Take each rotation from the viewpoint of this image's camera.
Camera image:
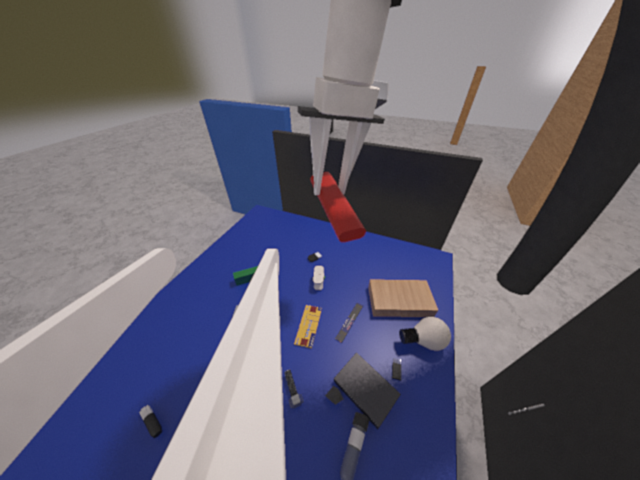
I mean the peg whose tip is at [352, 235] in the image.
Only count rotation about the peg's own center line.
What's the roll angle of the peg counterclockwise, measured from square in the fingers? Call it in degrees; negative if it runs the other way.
13.1

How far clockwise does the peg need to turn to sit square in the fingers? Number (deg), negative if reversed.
13.1
